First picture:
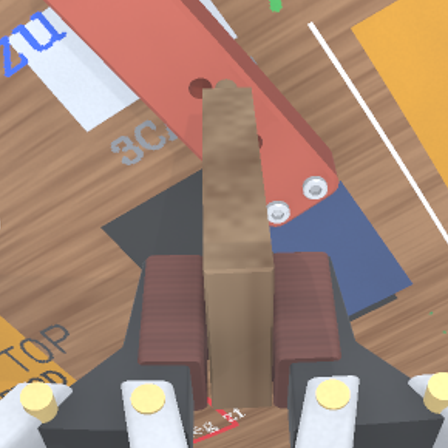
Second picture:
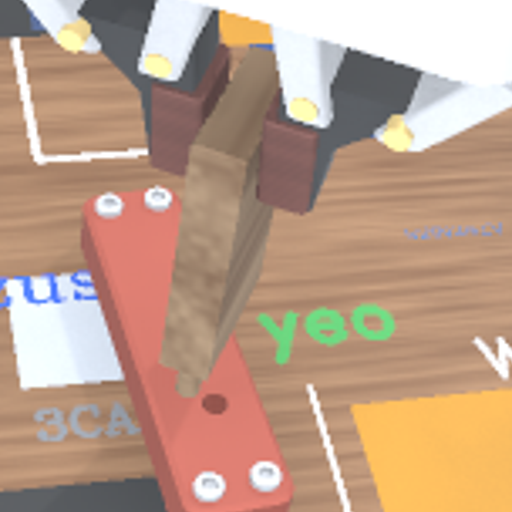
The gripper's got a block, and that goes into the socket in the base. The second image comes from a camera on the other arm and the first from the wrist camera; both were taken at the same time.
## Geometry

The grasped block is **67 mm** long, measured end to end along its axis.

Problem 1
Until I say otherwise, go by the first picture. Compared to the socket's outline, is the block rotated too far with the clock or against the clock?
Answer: with
